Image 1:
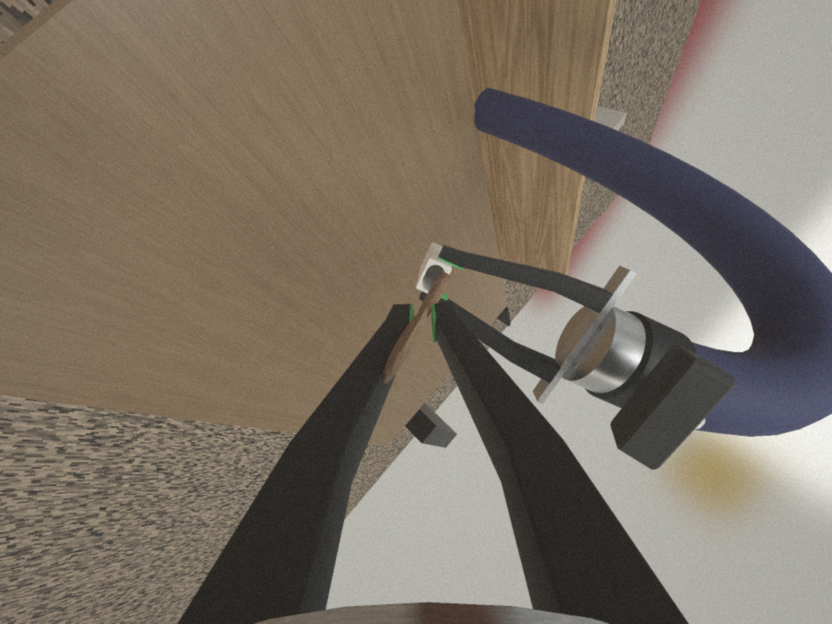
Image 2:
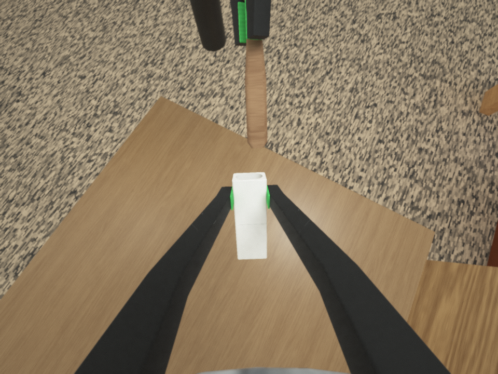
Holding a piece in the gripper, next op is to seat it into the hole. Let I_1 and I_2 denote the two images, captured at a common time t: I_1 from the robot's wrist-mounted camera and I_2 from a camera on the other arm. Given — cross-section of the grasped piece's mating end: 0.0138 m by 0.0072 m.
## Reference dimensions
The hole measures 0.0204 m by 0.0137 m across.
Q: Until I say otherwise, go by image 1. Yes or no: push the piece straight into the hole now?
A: No. Swing the piece's back end 7.4° to the right and 3.1° toward the bottom of the picture, pivoting on its leading end. Turn it 3.9° anticlockwise, as seen from its back end. Shift the piece 6.4 mm to the left and 4.3 mm toward the bottom of the picture. Then guide it straight in.

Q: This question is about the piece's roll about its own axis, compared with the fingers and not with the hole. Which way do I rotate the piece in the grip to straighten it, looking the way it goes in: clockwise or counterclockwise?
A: counterclockwise

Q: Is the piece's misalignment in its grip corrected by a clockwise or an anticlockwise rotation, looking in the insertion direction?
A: Anticlockwise
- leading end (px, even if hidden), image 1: [442, 280]
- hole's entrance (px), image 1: [433, 278]
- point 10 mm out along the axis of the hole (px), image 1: [433, 282]
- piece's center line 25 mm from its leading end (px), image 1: [437, 290]
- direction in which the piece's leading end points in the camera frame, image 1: [0.20, -0.30, 0.93]
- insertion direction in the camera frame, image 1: [0.07, -0.36, 0.93]
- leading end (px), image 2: [257, 147]
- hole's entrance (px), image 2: [249, 176]
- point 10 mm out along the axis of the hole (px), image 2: [248, 163]
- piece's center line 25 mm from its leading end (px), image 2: [256, 109]
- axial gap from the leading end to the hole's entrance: 21.7 mm
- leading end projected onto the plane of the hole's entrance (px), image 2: [258, 177]
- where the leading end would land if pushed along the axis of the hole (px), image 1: [442, 272]

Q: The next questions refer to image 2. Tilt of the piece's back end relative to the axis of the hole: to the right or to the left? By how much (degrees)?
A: left, 0.3°
